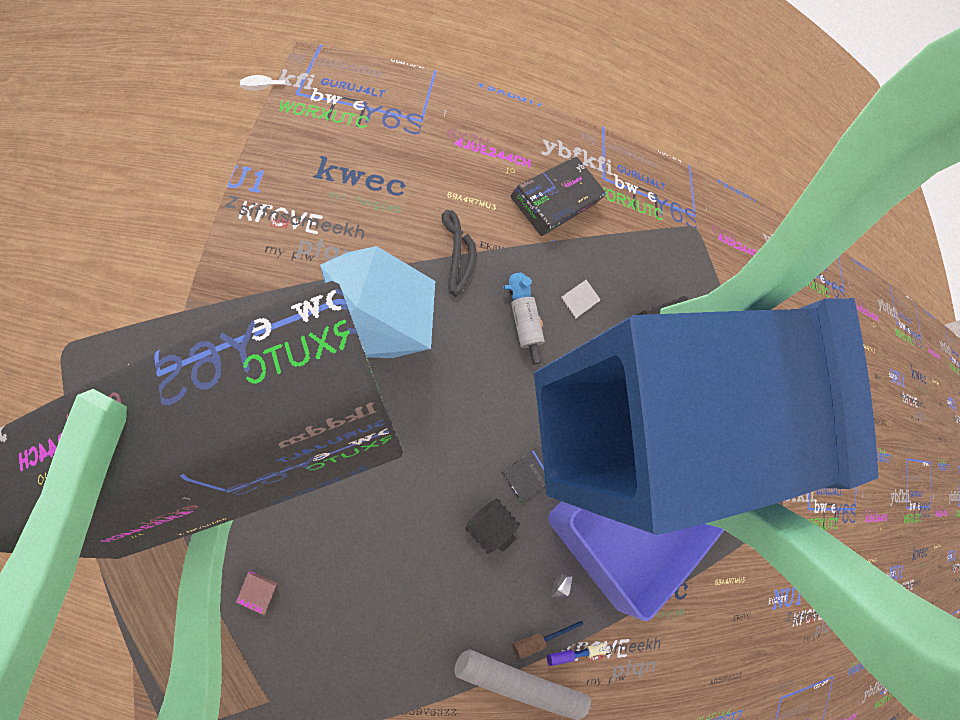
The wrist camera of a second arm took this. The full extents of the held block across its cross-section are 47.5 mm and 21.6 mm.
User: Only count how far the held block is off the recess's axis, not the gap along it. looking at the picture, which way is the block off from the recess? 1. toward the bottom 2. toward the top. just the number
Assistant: 2

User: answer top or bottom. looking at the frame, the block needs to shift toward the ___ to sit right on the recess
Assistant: bottom

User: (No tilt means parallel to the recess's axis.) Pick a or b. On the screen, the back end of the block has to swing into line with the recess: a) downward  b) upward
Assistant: b

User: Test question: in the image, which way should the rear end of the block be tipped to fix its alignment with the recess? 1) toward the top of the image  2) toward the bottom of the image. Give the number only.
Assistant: 1

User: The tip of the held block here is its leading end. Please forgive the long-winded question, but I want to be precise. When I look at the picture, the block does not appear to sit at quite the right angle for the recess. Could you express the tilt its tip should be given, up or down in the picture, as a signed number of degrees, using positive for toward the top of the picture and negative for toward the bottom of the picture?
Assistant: -17°

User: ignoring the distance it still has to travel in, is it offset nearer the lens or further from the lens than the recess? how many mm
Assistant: further from the lens, 1.3 mm

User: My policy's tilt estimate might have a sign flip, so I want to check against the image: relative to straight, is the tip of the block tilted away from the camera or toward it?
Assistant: The tip is tilted away from the camera.

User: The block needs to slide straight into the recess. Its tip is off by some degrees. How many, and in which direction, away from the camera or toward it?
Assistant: 2 degrees, away from the camera.

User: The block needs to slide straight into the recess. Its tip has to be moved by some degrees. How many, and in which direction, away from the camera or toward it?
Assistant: 2 degrees, toward the camera.
